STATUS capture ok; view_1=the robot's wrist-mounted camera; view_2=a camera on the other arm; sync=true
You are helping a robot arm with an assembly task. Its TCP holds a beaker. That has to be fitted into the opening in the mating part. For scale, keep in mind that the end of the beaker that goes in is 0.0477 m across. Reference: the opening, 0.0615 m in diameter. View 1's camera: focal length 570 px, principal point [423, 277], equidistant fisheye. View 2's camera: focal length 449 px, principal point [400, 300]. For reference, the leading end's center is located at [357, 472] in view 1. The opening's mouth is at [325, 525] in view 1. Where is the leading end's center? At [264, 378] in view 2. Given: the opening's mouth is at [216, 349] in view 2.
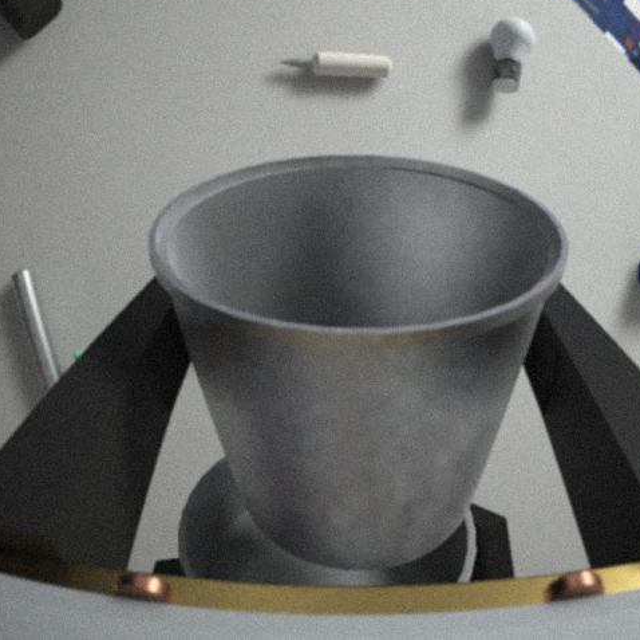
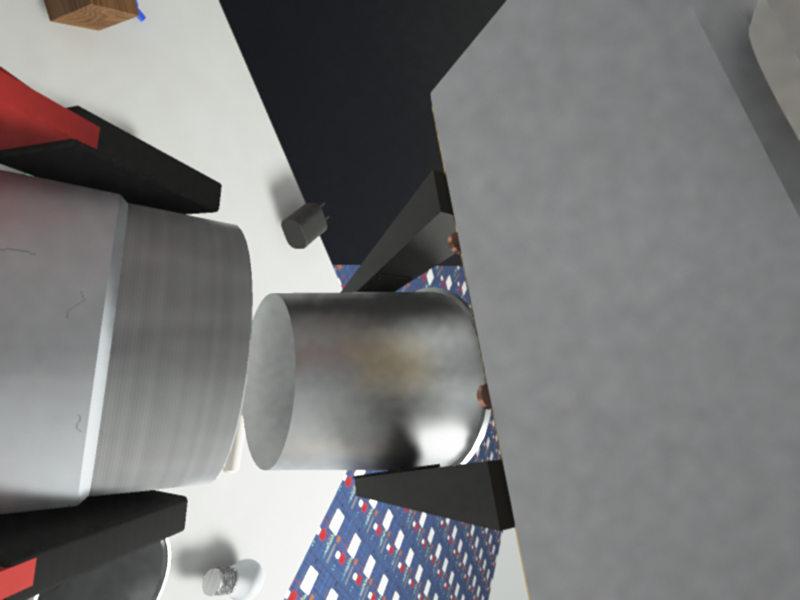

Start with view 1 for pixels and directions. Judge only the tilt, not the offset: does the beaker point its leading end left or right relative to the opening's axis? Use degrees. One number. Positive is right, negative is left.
1
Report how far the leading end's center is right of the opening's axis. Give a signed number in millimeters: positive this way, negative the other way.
6.7
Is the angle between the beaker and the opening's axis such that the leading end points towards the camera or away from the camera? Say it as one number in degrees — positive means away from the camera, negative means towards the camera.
1
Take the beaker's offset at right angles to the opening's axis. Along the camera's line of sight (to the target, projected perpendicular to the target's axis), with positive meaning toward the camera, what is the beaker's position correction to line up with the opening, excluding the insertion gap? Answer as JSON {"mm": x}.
{"mm": 3.4}
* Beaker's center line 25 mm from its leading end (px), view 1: [357, 378]
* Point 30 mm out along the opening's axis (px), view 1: [322, 426]
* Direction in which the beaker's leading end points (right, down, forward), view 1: [-0.07, 0.87, 0.48]
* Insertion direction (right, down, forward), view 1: [-0.09, 0.88, 0.47]
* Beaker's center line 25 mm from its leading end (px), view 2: [346, 378]
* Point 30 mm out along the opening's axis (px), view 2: [323, 354]
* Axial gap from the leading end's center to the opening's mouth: 13.8 mm
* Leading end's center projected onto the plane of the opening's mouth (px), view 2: [211, 377]
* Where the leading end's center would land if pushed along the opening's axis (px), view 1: [356, 513]
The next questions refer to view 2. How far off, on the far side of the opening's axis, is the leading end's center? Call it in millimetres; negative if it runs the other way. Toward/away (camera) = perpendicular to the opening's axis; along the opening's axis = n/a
1.7
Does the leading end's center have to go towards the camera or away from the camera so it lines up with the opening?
Towards
